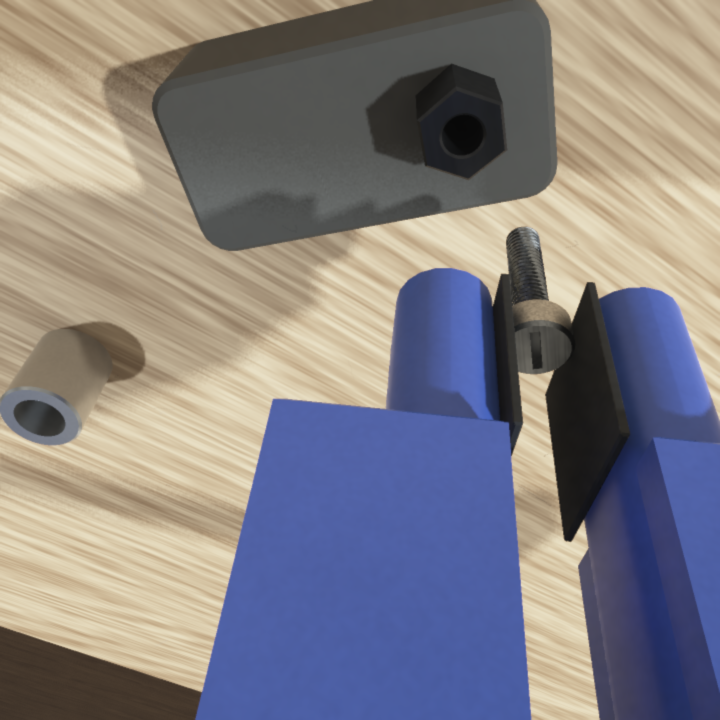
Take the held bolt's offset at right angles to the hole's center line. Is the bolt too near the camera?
No

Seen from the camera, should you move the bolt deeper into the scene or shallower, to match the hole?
Shallower

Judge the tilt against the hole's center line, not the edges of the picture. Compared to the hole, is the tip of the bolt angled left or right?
Right.

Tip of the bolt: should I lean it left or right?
Left.

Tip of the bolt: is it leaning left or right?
Right.

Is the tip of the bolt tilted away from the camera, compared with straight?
No

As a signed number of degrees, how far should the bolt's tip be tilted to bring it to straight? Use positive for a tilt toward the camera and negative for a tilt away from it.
-5°

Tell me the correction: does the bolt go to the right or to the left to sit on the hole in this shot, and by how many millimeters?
To the left, 4.8 millimeters

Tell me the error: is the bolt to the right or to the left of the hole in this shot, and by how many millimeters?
To the right, 4.8 millimeters
